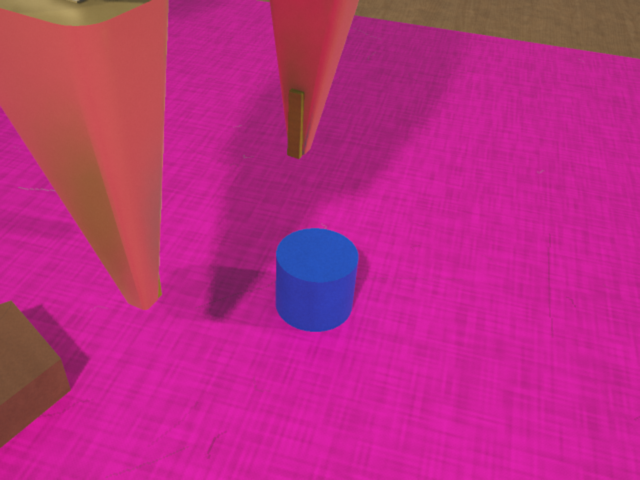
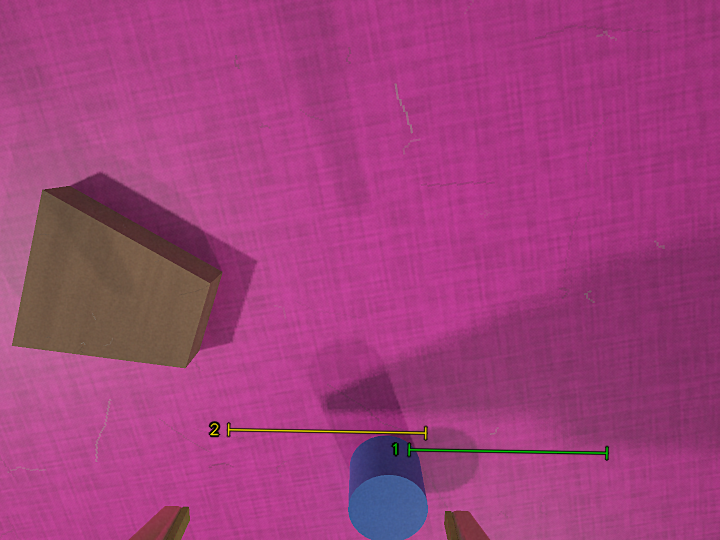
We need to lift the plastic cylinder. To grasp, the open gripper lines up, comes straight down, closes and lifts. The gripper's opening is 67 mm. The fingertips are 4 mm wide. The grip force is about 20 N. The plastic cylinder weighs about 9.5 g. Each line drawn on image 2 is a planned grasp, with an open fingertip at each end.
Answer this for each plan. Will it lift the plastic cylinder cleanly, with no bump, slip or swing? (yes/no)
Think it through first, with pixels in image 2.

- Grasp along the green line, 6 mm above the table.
Open fingertips: (409, 449) and (606, 453)
Way in: a finger hits the plastic cylinder at (409, 479).
Answer: no
